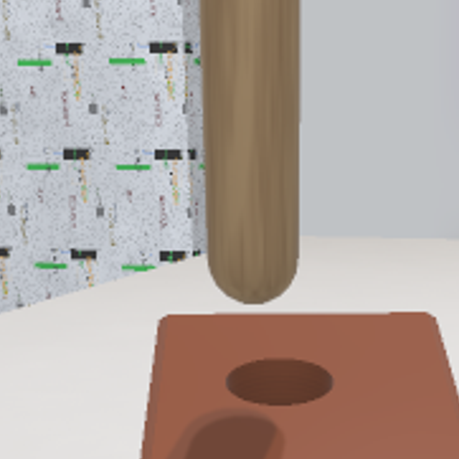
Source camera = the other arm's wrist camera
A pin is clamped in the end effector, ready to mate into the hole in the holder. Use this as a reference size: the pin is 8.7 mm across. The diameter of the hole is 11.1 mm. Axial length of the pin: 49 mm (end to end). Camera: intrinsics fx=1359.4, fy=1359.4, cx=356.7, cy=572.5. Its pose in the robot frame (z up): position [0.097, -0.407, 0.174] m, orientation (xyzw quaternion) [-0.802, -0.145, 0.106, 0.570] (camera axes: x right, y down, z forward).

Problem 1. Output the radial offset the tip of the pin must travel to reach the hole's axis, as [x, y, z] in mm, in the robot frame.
[1.6, 2.5, 0.4]
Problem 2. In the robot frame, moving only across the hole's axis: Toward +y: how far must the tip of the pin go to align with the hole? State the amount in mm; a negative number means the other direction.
2.5
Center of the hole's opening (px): (279, 381)
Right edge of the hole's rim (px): (333, 380)
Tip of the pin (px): (253, 300)
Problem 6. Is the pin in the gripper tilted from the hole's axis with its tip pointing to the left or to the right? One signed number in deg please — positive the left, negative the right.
1
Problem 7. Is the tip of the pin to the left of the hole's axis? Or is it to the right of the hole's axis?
Left
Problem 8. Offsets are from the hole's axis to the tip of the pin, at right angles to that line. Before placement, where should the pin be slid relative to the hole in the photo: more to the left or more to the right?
It should be slid more to the right.
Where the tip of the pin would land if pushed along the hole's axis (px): (255, 388)
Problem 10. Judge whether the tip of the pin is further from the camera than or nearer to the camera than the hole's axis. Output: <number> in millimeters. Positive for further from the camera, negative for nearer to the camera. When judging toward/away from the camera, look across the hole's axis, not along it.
-1.7
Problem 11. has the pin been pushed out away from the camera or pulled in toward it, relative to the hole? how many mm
pulled in toward the camera, 1.7 mm
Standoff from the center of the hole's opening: 9.5 mm
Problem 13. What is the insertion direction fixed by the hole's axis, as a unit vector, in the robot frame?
[-0.11, 0.22, -0.97]
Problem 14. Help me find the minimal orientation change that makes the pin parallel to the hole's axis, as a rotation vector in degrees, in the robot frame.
[-1, -1, 0]
